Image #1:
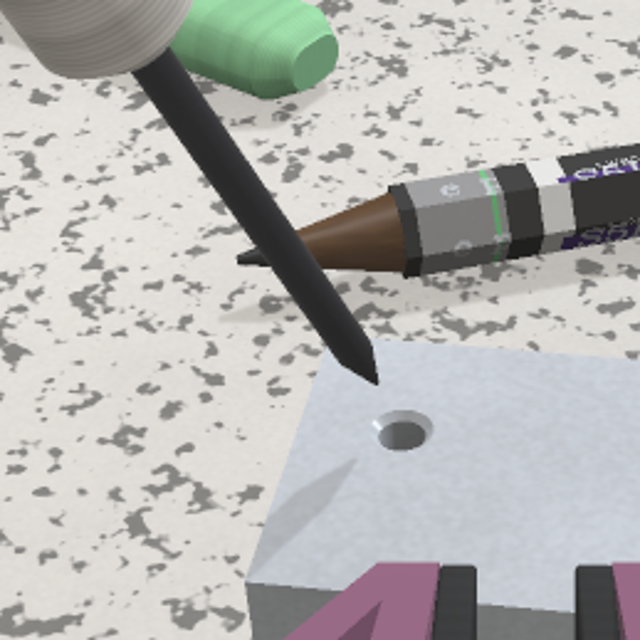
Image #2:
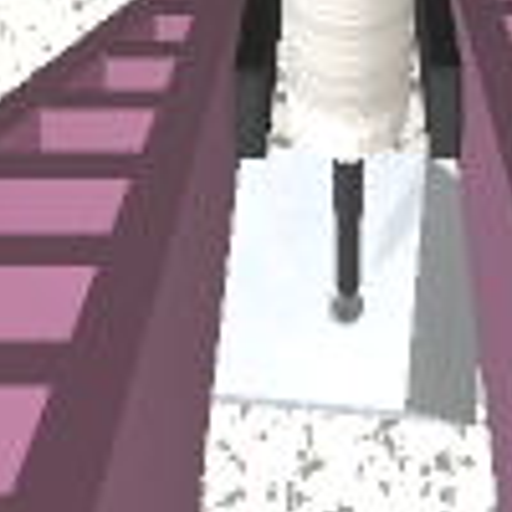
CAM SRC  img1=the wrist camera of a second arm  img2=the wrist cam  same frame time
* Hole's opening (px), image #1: (401, 430)
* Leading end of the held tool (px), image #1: (376, 383)
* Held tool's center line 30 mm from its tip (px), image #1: (187, 113)
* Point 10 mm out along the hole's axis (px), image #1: (394, 320)
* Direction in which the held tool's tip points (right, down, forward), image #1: [0.31, 0.46, 0.83]
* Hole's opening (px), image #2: (346, 304)
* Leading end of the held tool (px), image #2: (348, 298)
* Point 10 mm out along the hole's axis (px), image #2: (316, 292)
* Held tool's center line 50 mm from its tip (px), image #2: (348, 38)
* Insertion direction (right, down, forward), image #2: [0.31, 0.34, 0.89]
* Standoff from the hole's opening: 4.4 mm
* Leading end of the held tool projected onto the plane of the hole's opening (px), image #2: (360, 303)
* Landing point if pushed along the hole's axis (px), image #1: (380, 429)
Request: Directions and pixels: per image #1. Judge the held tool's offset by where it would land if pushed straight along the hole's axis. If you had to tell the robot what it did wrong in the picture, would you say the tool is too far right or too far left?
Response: I'd say it's too far left.
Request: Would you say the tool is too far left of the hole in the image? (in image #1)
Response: Yes
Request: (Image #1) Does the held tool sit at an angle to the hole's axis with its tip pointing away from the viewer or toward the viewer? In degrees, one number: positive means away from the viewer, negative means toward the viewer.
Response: 15
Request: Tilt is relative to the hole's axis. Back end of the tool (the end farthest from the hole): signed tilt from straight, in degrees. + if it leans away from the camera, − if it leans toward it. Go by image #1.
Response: -15°
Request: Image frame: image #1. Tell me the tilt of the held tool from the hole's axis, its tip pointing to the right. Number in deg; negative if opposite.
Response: 19
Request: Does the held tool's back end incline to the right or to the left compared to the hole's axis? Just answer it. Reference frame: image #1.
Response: Left
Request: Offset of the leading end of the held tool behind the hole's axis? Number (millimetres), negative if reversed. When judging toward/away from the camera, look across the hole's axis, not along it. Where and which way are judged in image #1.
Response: 0.2
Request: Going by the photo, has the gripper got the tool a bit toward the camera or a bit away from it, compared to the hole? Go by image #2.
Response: A bit toward the camera, 1.5 mm.
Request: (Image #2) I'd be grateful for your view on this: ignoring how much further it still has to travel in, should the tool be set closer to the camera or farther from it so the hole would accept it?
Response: farther
